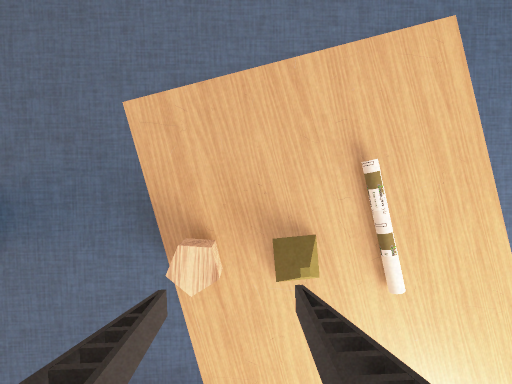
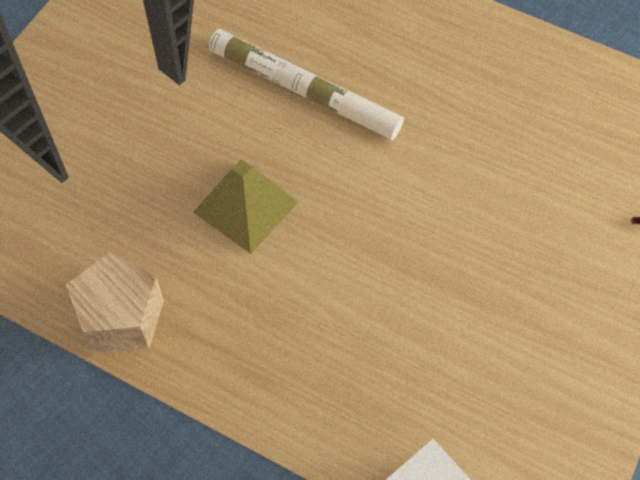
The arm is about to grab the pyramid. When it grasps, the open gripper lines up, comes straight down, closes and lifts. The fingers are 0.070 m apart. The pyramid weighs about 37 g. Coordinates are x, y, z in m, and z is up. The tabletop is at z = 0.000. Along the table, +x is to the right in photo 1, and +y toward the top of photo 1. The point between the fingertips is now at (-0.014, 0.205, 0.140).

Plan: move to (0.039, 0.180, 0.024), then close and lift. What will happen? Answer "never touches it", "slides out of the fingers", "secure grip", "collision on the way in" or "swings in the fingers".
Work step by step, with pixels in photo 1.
Open fingertips: (256, 275) and (327, 272)
Their height above the table: 0.024 m
Way in: clear.
The fingers overlap it by 0.022 m from their tips.
Width at the pads: 0.026 m
Once gripped, the pads press on it about 25° from head-on.
Weight: about 37 g
Center of mass: (298, 262), 0.008 m horizontally from the middle of where it's gripped
The pads can hold that.
Answer: secure grip

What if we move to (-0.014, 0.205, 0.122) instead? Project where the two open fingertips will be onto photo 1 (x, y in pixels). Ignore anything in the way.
(175, 290) and (290, 285)

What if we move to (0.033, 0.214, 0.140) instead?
(252, 285) and (378, 281)
